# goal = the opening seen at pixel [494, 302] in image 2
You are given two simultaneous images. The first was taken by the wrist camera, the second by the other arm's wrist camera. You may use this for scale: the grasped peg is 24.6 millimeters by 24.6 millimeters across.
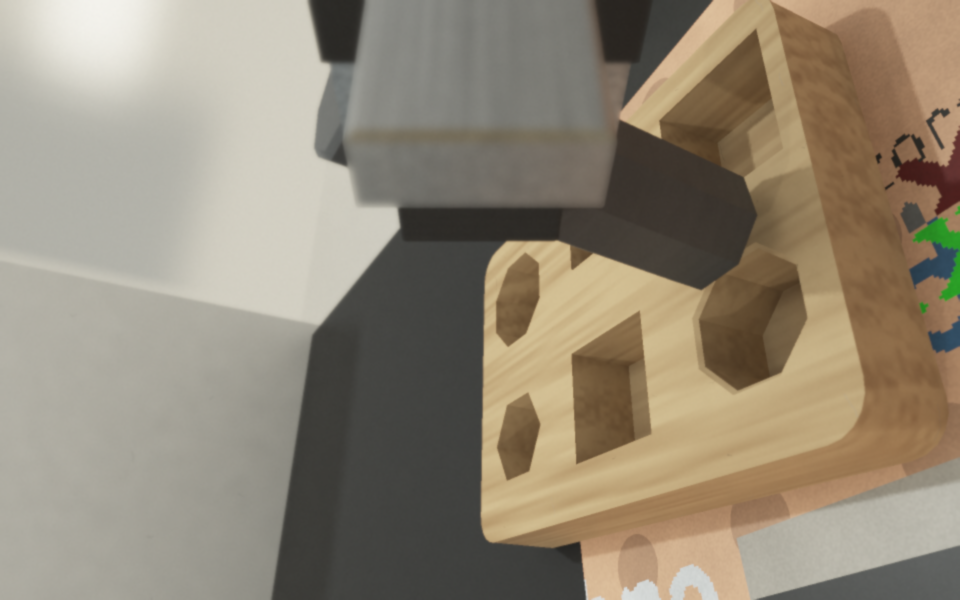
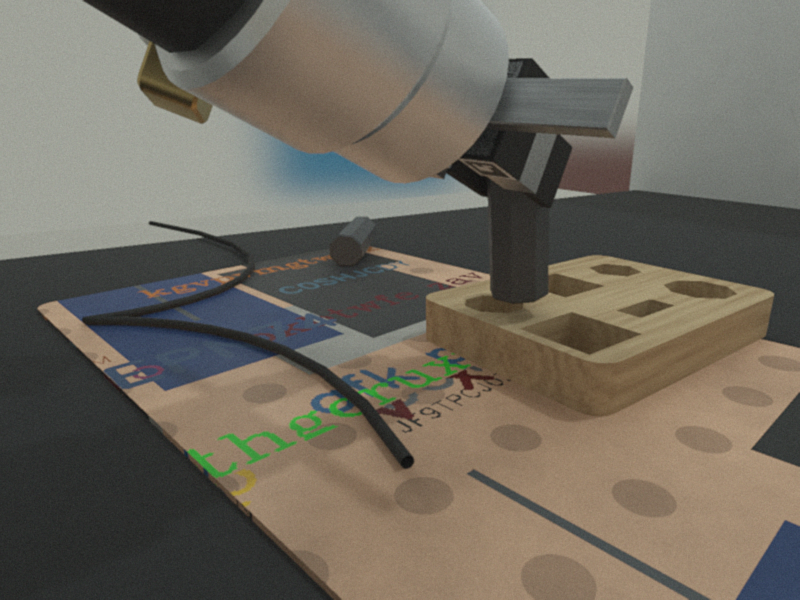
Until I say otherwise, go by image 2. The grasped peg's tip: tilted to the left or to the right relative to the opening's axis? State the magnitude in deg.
right, 4°

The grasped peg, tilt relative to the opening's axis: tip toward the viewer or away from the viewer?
away

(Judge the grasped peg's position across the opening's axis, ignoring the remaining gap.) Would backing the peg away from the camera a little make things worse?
No
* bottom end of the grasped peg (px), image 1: (709, 232)
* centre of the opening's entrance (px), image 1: (744, 317)
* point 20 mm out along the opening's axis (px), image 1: (668, 297)
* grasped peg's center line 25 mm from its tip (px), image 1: (619, 195)
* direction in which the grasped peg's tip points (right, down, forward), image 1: [0.86, 0.24, 0.45]
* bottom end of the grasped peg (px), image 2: (518, 294)
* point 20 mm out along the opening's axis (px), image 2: (496, 262)
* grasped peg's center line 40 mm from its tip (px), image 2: (518, 207)
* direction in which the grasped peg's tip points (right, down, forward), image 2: [0.08, 0.93, 0.36]
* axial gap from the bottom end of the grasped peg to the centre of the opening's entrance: 8.7 mm
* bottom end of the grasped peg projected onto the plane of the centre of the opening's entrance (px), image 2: (517, 312)
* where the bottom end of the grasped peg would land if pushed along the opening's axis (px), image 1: (740, 242)

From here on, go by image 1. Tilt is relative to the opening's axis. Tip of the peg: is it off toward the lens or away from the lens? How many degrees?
Away from the lens, 4°

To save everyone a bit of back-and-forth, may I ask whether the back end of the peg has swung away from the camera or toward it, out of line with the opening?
Toward

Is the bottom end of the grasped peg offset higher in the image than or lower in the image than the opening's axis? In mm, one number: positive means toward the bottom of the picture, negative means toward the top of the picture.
-15.1
